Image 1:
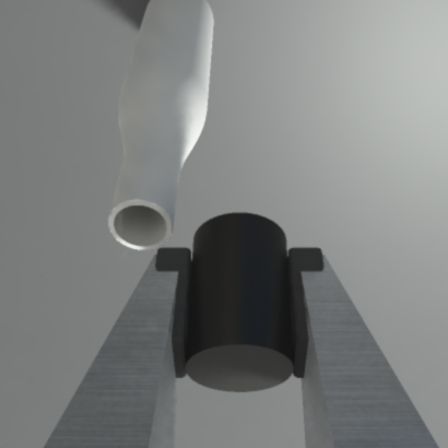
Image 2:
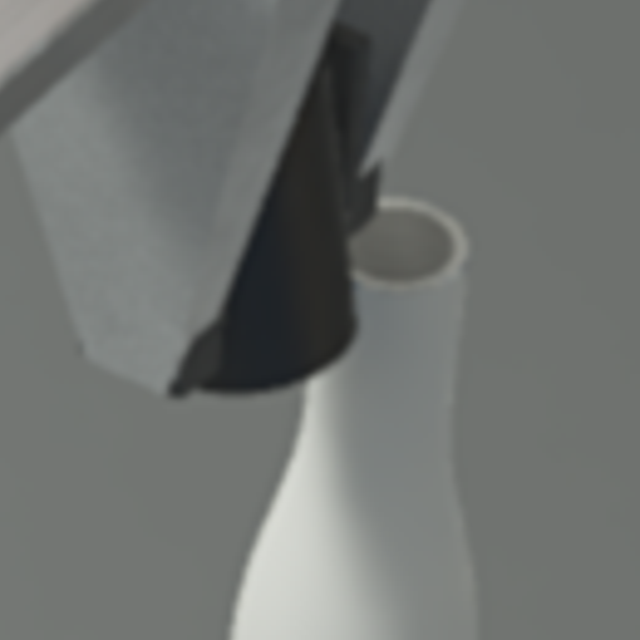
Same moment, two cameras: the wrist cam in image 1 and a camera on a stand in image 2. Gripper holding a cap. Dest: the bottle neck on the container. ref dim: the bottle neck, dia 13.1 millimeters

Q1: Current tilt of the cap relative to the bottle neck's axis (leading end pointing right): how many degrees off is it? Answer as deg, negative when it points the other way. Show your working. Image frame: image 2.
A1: Leading end at [251, 336]
10 mm back along its center line: [239, 243]
If it were straight, that would be at [258, 250]
The difference has a component of 20.0 px left
At about 11.55 px/mm, that's 20.0 / 11.55 = 1.7 mm
Its rear end leans asin(1.7 / 10) = 10° that way, so its leading end points right
So: 10

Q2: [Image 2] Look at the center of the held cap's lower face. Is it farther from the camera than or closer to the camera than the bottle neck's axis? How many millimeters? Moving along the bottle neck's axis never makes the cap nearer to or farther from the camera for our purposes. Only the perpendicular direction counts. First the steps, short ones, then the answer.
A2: Image 2: leading end at [251, 336], bottle neck at [395, 243]
Image 1: leading end at [239, 241], bottle neck at [140, 226]
Let g be the gap along the axis, d the offset away from image 2's camera, and s the offset to the right in image 2
s ≈ -11.9 mm
In image 2 it looks -9.2 mm out along the axis: 0.76 g + 0.65 d + 0.01 s = -9.2
In image 1 it looks 20.1 mm across the axis (right is positive): -0.72 d - 0.69 s = 20.1
Solving: g = 2.2 mm, d = -16.5 mm
So: 16.5 mm closer

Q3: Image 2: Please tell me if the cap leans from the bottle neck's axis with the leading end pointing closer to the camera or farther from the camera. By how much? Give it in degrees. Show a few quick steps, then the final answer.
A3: If it were straight, the cap would be seen about 49° from end-on
It's seen about 55° from end-on
Its rear end leans 55 - 49 = 6° farther from the camera, so its leading end points closer to the camera
So: 6° closer
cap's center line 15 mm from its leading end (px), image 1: [239, 304]
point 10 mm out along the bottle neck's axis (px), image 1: [134, 259]
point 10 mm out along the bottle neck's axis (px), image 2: [404, 158]
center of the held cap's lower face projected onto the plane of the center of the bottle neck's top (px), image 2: [250, 352]
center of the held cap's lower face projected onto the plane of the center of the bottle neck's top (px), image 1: [239, 235]
